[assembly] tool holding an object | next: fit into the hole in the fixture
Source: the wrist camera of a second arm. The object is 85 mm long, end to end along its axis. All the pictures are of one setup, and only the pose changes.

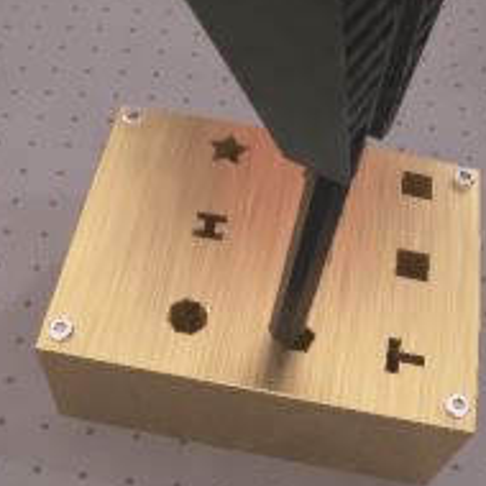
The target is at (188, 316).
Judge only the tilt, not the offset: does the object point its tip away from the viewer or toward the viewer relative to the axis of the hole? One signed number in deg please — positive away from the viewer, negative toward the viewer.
0
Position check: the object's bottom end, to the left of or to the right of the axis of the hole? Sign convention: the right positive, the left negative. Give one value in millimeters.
24.4
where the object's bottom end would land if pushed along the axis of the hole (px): (285, 331)
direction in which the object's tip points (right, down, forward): [-0.02, 0.44, 0.90]
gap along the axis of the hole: 0.7 mm

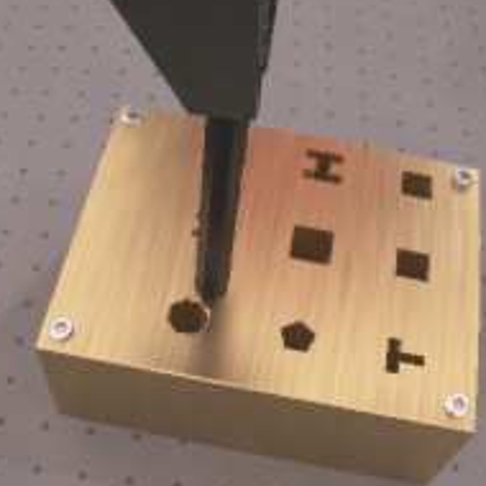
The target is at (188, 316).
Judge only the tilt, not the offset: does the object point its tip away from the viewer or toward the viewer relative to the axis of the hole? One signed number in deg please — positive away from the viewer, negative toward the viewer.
-2
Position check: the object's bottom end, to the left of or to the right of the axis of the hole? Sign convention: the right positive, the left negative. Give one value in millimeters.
5.6
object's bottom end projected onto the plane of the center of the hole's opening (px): (211, 287)
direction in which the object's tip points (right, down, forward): [-0.01, 0.47, 0.89]
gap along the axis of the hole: 0.3 mm

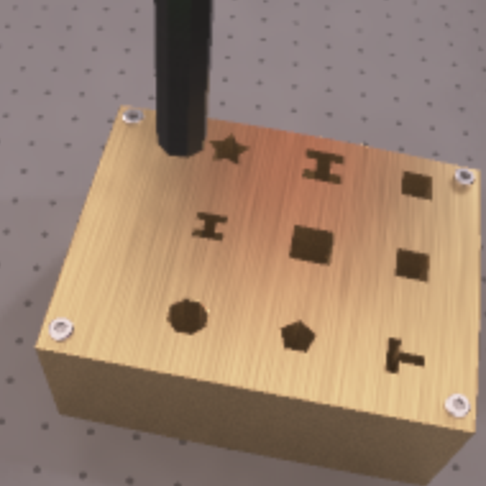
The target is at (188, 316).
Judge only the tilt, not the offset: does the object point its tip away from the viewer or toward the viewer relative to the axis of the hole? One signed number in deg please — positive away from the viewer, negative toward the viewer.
0
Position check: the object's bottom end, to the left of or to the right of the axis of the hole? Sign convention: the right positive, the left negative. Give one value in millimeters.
-1.5
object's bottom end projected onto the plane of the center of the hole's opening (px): (182, 320)
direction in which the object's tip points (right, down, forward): [0.00, 0.44, 0.90]
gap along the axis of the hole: 65.0 mm

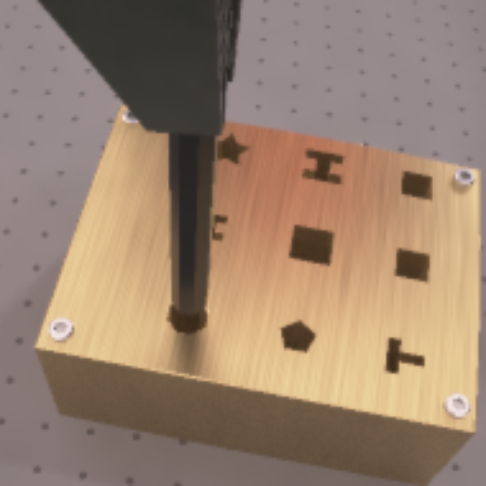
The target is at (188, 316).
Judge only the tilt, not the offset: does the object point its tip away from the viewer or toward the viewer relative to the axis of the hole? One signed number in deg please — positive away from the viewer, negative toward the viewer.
1
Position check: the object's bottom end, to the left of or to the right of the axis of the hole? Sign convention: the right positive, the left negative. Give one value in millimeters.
0.4
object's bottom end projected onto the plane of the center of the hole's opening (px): (189, 317)
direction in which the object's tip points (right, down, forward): [0.01, 0.43, 0.90]
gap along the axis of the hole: 8.2 mm

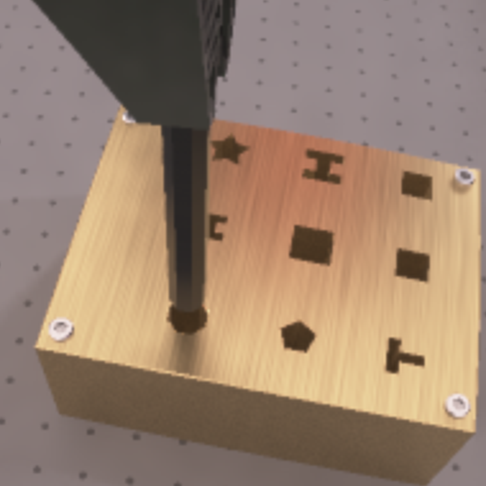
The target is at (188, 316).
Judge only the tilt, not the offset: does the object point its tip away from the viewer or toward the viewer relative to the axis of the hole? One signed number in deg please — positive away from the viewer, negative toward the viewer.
0
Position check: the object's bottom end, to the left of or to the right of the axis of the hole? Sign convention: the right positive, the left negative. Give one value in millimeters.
-0.1
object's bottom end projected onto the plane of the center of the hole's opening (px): (187, 313)
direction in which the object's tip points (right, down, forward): [0.02, 0.44, 0.90]
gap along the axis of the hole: 7.8 mm

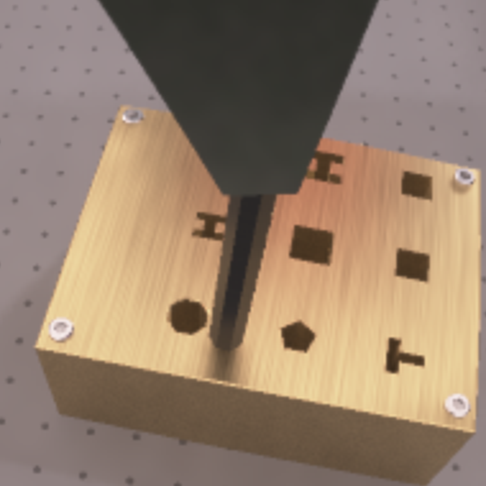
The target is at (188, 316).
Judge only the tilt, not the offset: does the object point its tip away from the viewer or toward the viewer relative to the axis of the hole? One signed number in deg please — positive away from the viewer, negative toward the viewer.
1
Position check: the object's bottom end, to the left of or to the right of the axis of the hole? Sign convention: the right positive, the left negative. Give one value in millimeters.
9.7
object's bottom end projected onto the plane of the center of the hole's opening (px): (226, 337)
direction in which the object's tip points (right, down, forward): [-0.03, 0.42, 0.91]
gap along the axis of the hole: 1.1 mm

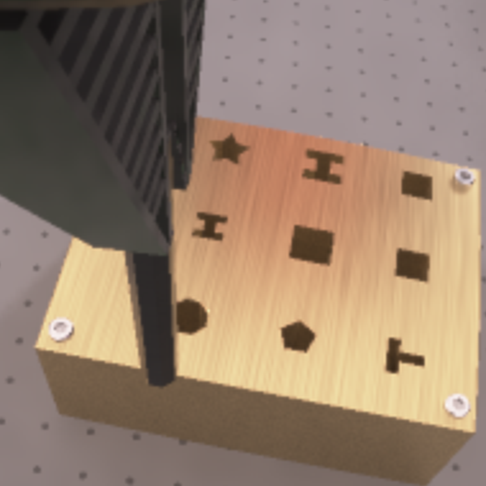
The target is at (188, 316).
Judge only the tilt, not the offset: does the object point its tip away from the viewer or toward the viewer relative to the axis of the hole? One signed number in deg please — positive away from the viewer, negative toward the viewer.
3
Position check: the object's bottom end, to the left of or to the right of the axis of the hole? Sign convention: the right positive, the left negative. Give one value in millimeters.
-7.1
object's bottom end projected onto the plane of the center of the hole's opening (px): (159, 371)
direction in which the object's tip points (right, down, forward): [0.02, 0.40, 0.92]
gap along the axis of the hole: 0.3 mm

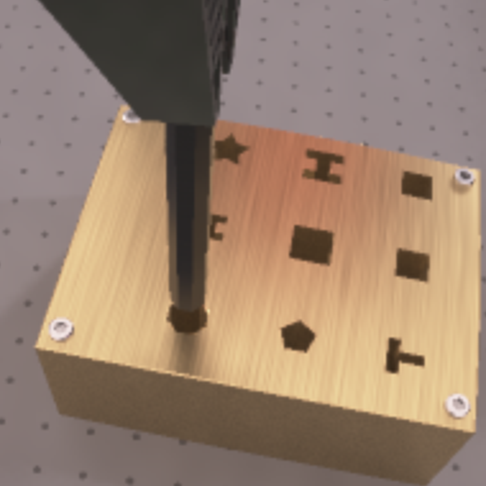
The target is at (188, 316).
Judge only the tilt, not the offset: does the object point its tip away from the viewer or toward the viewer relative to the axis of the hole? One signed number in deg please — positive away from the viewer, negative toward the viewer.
0
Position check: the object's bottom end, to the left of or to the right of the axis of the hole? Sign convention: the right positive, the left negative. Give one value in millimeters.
0.0
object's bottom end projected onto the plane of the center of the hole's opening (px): (188, 316)
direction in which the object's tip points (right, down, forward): [0.01, 0.44, 0.90]
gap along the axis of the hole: 9.2 mm
